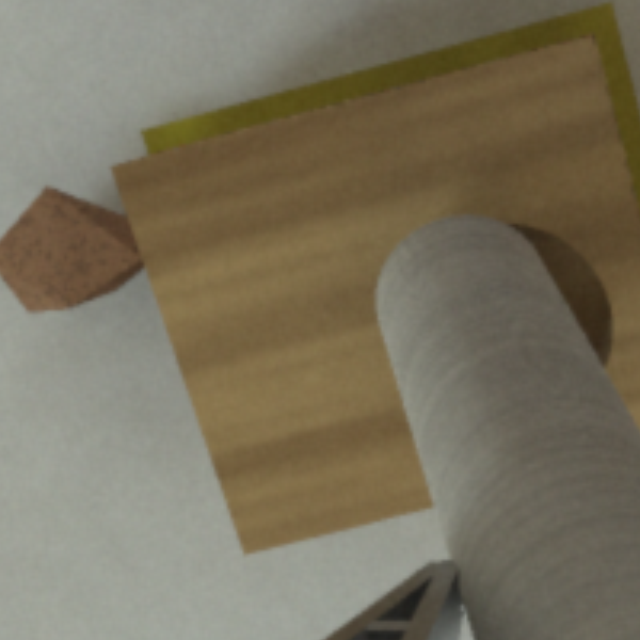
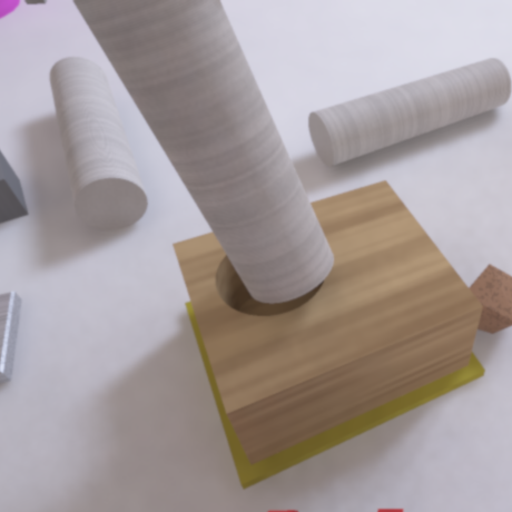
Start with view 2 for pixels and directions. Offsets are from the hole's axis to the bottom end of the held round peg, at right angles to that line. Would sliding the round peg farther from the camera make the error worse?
No

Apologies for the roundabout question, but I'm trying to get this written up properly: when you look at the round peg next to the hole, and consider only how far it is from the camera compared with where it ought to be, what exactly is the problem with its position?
It's too close to the camera

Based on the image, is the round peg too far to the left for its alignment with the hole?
No

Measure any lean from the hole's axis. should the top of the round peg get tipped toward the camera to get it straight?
yes

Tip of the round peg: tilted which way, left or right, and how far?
13° to the right

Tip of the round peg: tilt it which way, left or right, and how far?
13° to the left

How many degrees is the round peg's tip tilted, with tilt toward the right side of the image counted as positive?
13°
